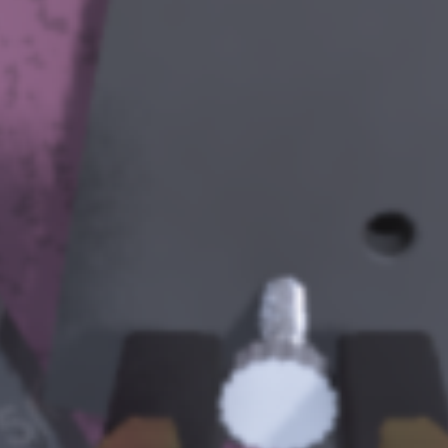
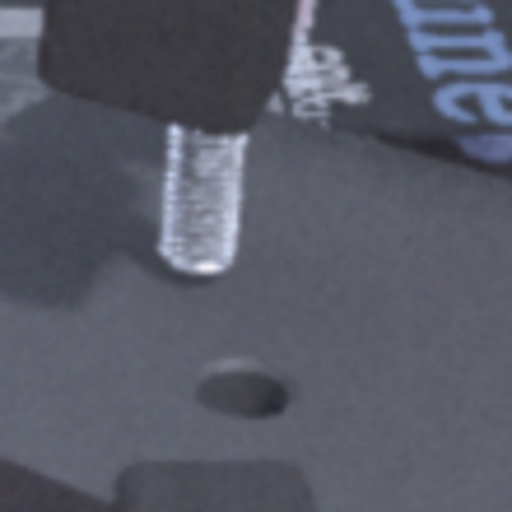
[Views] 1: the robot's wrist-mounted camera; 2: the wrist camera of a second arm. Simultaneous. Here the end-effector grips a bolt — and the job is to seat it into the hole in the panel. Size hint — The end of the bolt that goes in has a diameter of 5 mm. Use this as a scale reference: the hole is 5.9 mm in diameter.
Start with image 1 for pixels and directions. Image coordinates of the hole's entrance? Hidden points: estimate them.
x=389, y=236

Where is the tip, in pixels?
x=284, y=295

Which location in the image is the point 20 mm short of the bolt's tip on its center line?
x=278, y=398

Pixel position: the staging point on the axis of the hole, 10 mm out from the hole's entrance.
x=395, y=282

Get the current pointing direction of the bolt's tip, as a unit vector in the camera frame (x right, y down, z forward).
[0.03, -0.45, 0.89]

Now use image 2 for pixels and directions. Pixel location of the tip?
x=197, y=256

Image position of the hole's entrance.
x=244, y=387

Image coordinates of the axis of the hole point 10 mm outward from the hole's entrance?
x=256, y=248

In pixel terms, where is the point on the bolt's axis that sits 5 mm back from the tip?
x=202, y=190

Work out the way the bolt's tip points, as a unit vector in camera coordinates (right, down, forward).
[-0.01, 0.89, 0.45]

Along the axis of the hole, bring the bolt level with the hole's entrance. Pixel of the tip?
x=195, y=276

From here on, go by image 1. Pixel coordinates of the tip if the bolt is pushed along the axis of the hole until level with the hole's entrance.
x=284, y=288

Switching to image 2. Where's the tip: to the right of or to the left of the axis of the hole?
Left

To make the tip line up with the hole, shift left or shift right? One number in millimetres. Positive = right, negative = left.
3.7

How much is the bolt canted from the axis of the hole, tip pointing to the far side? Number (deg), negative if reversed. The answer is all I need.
-1

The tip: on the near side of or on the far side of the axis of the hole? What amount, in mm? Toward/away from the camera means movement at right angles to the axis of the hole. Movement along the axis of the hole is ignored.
Far side, 13.6 mm

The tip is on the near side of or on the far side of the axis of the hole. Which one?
Far side

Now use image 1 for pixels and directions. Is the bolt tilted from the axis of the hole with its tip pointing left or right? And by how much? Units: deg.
Right, 1°
